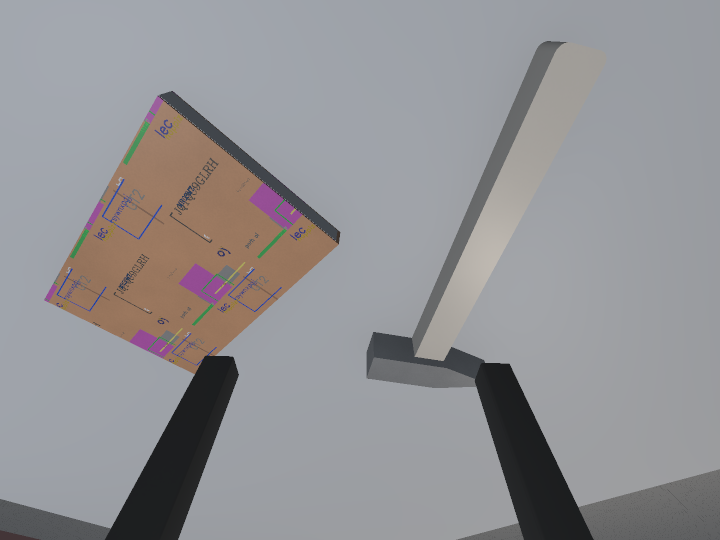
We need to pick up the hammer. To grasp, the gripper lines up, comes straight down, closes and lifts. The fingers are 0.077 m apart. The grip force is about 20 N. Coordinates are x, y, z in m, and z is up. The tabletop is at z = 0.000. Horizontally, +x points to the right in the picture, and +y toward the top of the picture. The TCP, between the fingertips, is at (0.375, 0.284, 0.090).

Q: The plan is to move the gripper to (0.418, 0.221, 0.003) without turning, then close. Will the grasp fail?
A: No
